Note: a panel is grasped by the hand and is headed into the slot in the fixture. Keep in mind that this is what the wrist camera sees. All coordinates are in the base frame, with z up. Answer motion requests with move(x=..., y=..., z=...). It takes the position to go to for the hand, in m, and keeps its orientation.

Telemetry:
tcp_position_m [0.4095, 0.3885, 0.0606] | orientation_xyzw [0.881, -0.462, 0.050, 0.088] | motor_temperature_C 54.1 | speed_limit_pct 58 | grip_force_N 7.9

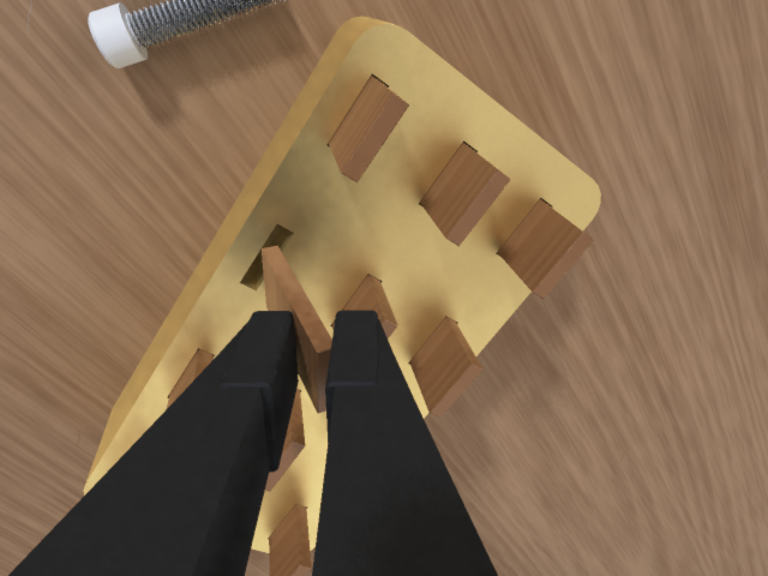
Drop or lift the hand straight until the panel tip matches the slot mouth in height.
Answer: move(x=0.4095, y=0.3885, z=0.0558)

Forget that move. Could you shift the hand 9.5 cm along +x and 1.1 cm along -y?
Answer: move(x=0.5045, y=0.3775, z=0.0606)
